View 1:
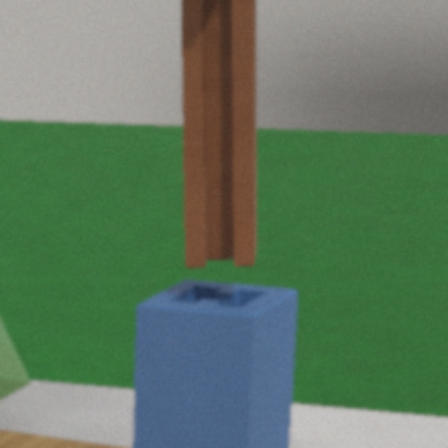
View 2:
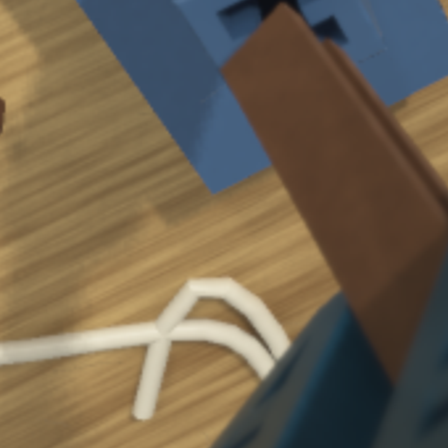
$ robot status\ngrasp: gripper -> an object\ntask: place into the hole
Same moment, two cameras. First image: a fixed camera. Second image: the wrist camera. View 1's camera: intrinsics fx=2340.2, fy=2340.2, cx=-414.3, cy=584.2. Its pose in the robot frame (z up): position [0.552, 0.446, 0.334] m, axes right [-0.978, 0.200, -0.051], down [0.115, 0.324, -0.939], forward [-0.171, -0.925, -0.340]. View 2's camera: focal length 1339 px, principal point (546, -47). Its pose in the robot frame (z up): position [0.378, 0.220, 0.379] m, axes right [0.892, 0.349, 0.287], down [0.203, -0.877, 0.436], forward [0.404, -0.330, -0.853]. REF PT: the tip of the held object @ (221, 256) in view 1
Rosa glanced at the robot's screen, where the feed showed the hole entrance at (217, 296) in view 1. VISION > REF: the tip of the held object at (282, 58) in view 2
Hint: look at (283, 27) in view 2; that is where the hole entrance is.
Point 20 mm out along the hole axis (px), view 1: (224, 147)
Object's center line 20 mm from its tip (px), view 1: (220, 112)
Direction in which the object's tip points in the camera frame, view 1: [0.14, 0.87, 0.47]
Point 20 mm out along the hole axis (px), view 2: (310, 135)
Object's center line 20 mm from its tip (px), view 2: (344, 152)
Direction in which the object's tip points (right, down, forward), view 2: [-0.43, -0.34, 0.84]
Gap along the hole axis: 5 mm
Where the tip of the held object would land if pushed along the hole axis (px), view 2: (275, 32)
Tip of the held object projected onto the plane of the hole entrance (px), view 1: (219, 294)
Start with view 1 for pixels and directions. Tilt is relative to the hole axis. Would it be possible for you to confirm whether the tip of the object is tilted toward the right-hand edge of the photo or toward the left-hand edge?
It is tilted toward the right-hand edge.
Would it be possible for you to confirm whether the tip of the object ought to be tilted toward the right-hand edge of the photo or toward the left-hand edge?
It ought to be tilted toward the left-hand edge.
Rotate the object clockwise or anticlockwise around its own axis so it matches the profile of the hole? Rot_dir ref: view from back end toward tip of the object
Clockwise
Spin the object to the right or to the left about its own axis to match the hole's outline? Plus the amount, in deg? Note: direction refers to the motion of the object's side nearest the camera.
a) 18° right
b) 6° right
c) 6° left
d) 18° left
d
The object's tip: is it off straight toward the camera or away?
Away, by 10°.
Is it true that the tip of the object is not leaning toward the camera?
Yes
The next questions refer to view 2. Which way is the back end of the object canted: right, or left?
It's canted right.
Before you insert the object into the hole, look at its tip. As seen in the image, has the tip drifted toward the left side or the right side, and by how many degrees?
The left side, 9 degrees
